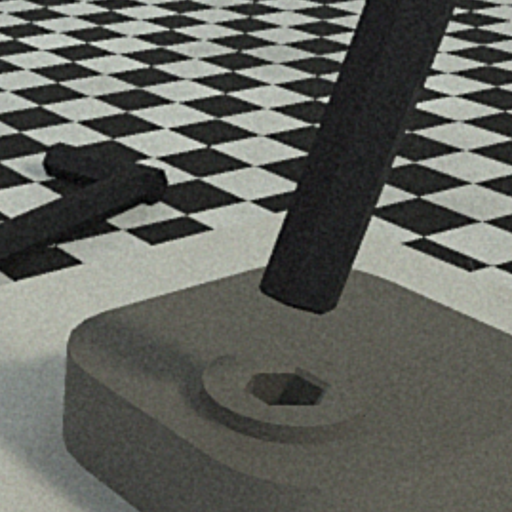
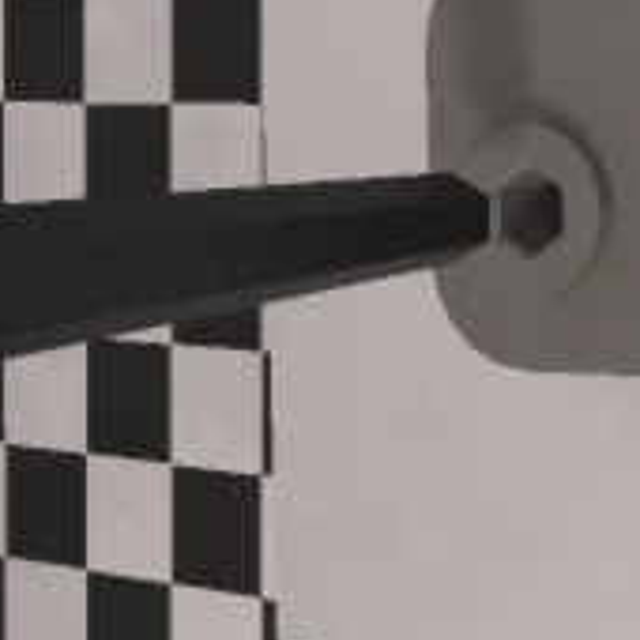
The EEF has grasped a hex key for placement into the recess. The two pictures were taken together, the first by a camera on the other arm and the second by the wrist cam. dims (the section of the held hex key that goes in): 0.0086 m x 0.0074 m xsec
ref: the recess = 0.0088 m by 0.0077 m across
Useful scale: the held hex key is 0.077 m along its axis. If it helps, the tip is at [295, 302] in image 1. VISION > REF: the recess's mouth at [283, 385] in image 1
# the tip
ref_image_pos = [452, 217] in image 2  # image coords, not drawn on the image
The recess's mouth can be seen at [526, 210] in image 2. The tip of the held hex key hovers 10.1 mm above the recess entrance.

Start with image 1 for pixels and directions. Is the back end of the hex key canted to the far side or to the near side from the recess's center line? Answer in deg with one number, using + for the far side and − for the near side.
+14

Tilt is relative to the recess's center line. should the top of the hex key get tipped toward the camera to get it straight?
yes

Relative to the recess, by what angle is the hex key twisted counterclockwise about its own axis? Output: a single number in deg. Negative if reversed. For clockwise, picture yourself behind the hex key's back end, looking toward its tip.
-2

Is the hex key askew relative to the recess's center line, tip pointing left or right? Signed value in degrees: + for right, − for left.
-12

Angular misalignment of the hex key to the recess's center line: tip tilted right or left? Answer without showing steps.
left
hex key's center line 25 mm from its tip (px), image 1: [385, 69]
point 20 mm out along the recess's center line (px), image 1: [308, 214]
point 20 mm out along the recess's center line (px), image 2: [370, 225]
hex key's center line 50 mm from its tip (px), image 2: [90, 269]
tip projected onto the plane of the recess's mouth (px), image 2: [526, 210]
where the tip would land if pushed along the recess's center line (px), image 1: [283, 385]
